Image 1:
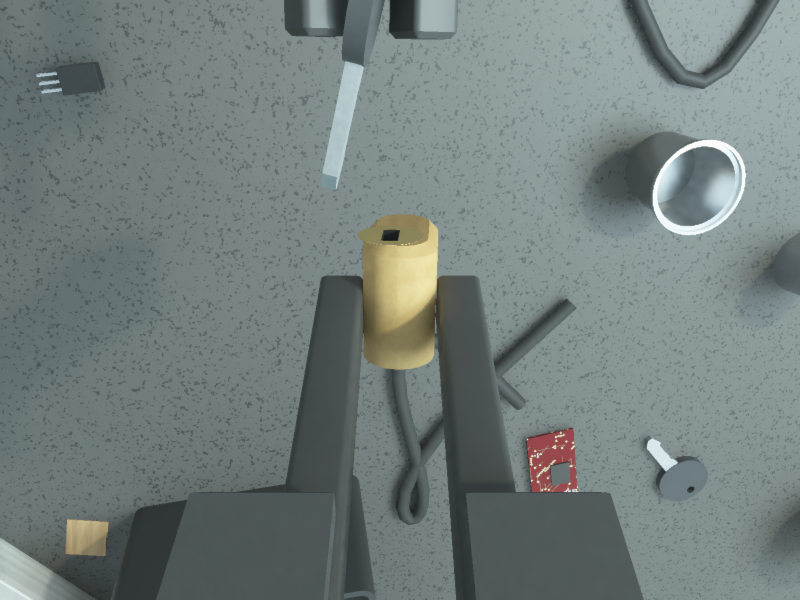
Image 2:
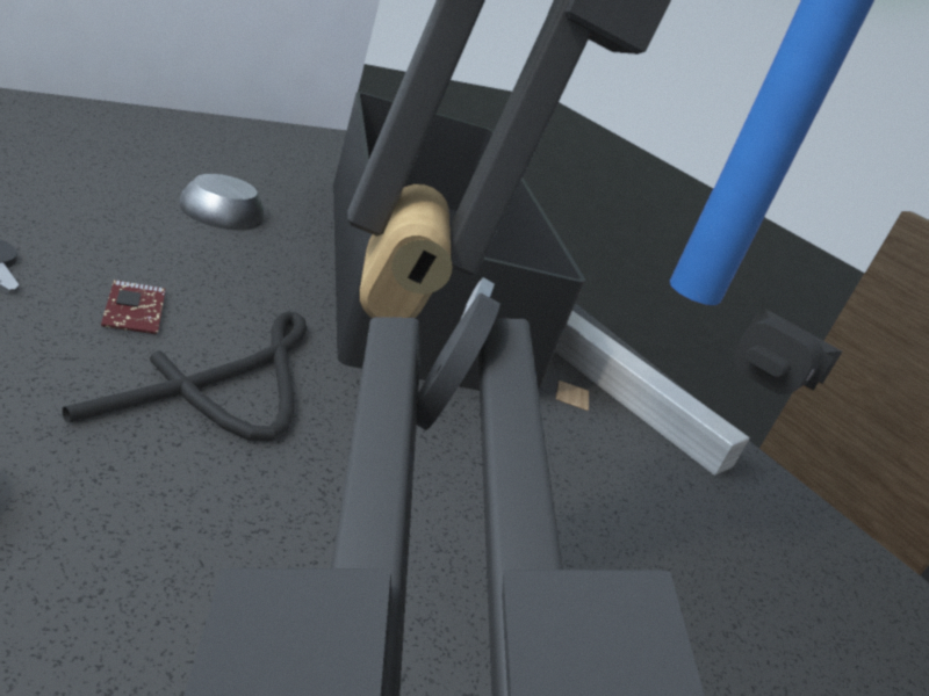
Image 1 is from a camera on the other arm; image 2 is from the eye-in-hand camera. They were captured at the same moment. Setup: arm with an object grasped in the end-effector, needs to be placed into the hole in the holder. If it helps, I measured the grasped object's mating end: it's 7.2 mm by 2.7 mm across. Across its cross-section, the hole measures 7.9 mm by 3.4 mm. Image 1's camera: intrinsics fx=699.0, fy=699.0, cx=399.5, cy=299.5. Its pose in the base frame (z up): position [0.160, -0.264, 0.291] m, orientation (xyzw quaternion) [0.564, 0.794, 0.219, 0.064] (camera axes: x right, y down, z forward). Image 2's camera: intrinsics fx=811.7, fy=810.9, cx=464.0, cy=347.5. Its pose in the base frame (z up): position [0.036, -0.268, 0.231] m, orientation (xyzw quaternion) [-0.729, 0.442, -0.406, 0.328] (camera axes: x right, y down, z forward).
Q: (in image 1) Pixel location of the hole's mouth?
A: x=390, y=235
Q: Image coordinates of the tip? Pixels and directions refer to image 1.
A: x=329, y=186
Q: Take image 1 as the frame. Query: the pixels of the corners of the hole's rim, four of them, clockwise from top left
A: x=383, y=229, x=400, y=229, x=397, y=241, x=380, y=240
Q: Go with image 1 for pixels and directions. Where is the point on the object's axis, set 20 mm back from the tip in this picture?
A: x=352, y=76
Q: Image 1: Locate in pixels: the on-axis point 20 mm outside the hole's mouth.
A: x=391, y=132
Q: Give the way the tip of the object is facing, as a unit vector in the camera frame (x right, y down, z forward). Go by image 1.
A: [-0.24, 0.89, 0.38]
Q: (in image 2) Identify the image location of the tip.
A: x=482, y=289
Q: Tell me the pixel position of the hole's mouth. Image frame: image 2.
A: x=422, y=267
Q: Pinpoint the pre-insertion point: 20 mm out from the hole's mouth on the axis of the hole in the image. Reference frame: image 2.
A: x=420, y=312
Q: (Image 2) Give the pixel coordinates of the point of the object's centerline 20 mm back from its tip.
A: x=466, y=327
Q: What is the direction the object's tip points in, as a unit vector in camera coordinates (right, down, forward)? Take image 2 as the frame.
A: [0.16, -0.42, 0.89]
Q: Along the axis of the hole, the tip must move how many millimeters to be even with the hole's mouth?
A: 11 mm
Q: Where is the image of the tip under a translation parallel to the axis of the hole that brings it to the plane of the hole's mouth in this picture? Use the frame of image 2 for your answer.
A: x=479, y=266
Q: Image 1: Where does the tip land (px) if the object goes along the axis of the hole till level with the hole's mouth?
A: x=330, y=243
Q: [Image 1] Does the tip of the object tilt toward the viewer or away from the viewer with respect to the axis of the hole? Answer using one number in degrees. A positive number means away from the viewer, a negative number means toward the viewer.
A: 2
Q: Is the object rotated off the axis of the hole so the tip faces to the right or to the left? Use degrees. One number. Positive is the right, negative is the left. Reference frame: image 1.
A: -13
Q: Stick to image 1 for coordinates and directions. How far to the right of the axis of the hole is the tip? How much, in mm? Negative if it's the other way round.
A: -12
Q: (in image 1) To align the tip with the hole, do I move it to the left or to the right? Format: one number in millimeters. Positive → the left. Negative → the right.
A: -12
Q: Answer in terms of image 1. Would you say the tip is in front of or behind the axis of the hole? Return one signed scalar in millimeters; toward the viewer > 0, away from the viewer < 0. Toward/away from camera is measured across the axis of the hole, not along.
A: 5
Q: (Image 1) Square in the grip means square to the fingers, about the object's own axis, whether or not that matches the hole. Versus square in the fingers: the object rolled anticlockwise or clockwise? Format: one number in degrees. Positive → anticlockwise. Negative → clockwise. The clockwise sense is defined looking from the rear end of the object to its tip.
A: -28
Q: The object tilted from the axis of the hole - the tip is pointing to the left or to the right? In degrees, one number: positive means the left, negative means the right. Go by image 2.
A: -11
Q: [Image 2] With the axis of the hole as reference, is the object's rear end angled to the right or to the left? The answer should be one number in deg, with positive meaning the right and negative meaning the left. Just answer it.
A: -11
